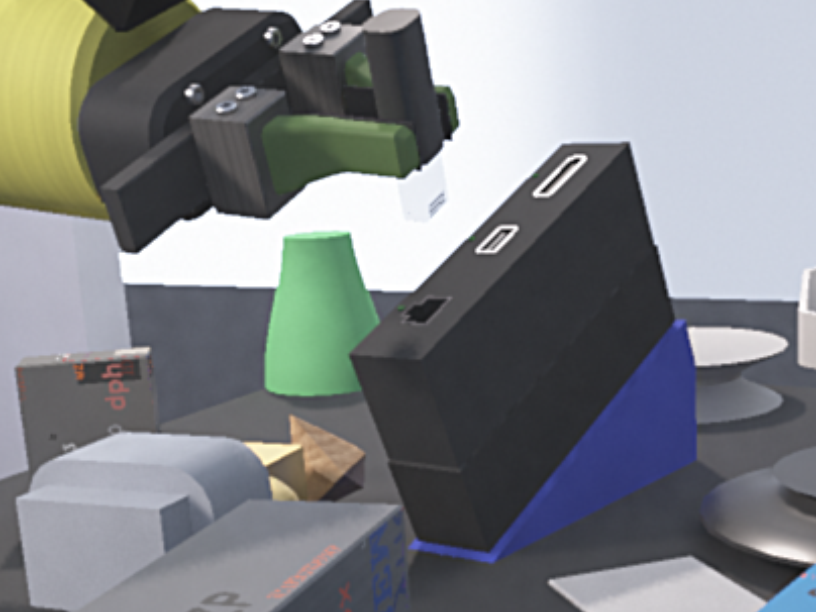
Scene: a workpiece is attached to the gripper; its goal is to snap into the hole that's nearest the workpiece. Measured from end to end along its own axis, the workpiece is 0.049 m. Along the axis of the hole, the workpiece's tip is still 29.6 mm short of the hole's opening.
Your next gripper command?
Tilt the workpiece's rear end 7° left and 4° away from the camera, pivoting on its leading end. Roll it 3° clockwise, as seen from its rear end. Shift the workpiece 8.1 mm left and 7.8 mm away from the camera. Then push it straight in.
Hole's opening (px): [427, 310]
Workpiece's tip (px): [427, 211]
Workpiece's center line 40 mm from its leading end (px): [398, 56]
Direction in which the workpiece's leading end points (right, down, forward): [0.15, 0.78, 0.61]
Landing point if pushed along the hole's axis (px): [460, 313]
